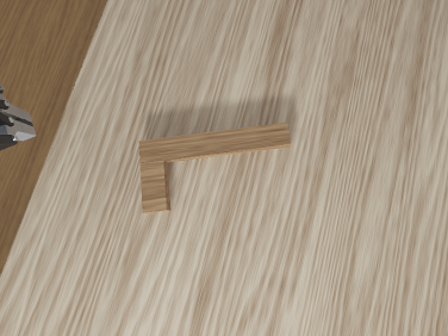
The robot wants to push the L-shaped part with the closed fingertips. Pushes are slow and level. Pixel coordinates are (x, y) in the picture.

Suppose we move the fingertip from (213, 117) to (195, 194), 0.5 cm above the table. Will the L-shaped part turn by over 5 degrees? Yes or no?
Yes
